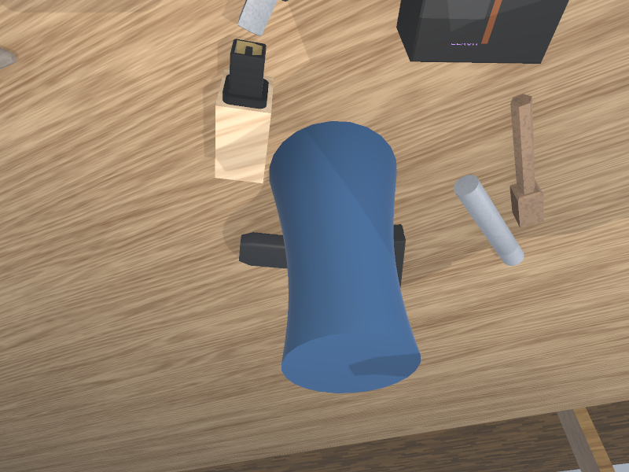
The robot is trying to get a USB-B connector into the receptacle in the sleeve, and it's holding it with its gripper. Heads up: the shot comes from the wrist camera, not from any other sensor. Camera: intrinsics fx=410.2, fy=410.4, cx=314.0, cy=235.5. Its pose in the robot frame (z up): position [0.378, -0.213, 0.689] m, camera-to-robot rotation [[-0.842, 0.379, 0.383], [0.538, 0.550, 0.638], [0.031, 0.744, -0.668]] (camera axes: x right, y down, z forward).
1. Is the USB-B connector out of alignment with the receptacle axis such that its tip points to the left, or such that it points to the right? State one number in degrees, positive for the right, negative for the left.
-19
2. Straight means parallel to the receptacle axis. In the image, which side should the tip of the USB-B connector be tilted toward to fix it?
Right
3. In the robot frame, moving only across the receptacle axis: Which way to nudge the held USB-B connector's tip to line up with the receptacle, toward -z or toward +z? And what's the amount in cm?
-z, 0.36 cm
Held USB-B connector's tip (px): (250, 27)
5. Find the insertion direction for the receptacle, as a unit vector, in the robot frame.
[0.68, 0.73, 0.00]
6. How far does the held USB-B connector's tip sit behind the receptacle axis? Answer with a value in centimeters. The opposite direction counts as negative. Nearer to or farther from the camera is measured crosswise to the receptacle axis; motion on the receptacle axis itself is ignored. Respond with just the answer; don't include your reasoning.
-0.36
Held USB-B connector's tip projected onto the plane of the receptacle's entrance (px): (248, 53)
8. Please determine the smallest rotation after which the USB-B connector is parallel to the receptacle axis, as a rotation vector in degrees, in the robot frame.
[-3, 3, 19]
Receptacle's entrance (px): (248, 48)
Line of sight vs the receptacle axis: 66°
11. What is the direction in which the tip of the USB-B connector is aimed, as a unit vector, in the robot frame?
[0.88, 0.47, 0.07]
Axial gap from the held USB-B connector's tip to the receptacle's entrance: 0.78 cm
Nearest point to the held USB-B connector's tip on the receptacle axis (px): (250, 22)
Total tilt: 19°
